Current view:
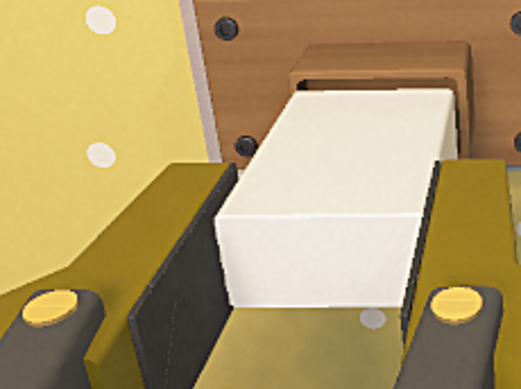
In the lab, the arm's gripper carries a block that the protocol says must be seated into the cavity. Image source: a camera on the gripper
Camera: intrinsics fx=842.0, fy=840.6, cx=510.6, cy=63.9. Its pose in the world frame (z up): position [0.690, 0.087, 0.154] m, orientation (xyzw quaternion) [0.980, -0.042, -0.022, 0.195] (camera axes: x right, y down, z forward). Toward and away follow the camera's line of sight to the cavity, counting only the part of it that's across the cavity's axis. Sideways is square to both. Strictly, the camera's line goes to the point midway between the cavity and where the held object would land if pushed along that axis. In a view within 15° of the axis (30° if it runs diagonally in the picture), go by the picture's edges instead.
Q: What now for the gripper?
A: It's lined up and straight, so push it straight in.

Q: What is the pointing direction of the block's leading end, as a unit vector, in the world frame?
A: [0.00, 0.00, -1.00]

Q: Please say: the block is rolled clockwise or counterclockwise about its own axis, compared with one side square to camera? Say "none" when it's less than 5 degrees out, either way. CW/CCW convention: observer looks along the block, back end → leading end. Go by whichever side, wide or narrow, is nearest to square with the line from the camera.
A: Counterclockwise

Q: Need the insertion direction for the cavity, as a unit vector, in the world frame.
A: [0.00, 0.00, -1.00]
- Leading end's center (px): (376, 128)
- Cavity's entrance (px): (379, 118)
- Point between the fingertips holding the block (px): (341, 215)
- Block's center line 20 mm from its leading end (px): (351, 193)
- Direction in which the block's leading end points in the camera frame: [0.03, -0.38, 0.92]
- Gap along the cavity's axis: 3 mm
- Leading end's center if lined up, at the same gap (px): (376, 127)
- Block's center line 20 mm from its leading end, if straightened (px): (351, 193)
